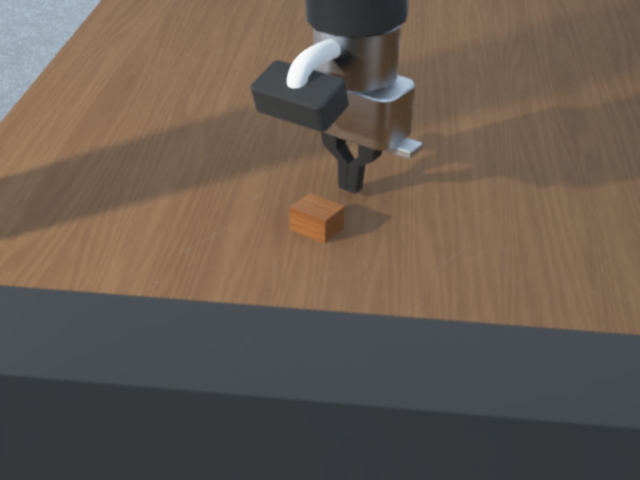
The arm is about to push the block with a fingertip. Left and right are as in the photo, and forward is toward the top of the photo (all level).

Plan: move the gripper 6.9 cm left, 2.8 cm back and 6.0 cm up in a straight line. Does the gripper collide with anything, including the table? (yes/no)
no
